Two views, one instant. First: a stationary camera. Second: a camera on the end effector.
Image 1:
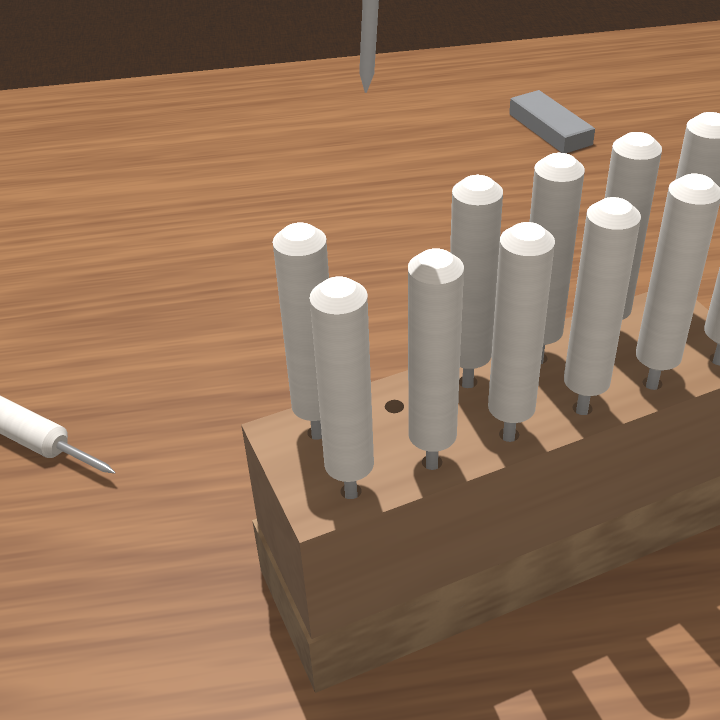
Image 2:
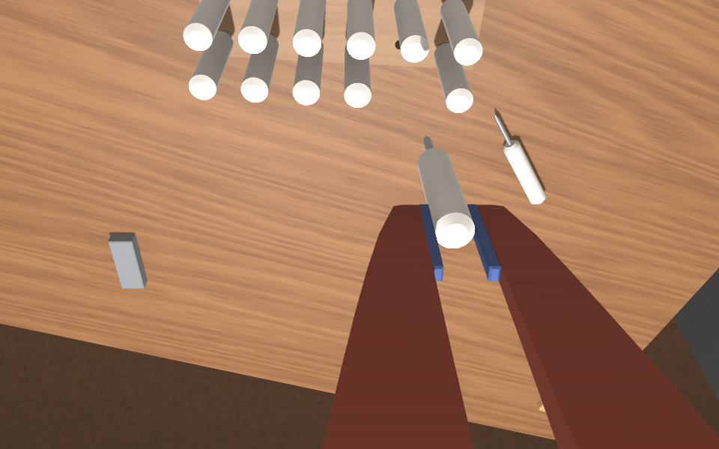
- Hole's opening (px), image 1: (394, 406)
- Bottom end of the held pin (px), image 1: (365, 92)
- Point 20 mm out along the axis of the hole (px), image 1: (393, 340)
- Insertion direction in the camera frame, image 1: [0.04, 0.75, 0.66]
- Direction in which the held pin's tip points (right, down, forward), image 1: [-0.04, 0.64, 0.77]
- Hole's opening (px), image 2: (400, 44)
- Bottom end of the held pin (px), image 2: (425, 136)
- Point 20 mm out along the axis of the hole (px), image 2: (403, 63)
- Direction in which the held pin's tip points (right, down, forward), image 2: [0.00, -0.47, 0.88]
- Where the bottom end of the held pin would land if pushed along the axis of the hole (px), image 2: (408, 47)
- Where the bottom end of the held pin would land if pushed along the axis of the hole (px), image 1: (376, 409)
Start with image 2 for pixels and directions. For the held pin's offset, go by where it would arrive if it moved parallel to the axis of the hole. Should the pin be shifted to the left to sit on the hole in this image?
Yes
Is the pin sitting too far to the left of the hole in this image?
No
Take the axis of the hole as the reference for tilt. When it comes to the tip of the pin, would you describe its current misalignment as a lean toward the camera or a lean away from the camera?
Away
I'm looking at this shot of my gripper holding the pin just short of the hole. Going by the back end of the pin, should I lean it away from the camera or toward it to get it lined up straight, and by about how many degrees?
Away from the camera, 9°
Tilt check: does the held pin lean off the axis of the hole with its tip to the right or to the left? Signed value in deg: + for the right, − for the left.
-2
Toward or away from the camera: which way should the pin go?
Toward the camera
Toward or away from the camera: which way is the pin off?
Away from the camera
